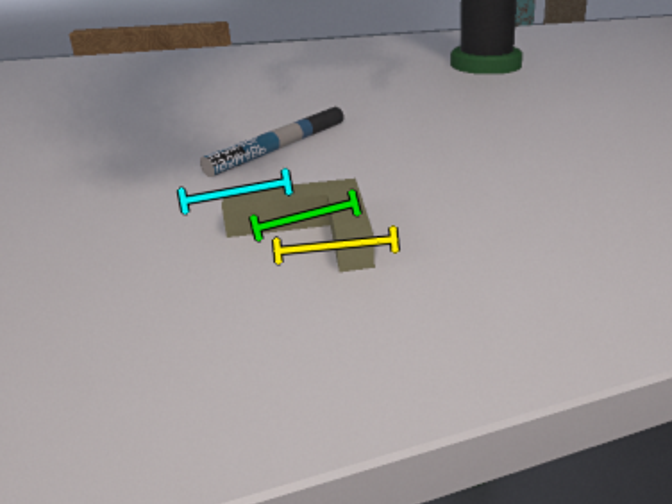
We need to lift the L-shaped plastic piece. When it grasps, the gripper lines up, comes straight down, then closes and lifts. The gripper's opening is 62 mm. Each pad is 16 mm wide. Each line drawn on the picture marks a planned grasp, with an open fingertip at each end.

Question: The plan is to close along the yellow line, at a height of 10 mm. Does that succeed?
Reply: Yes
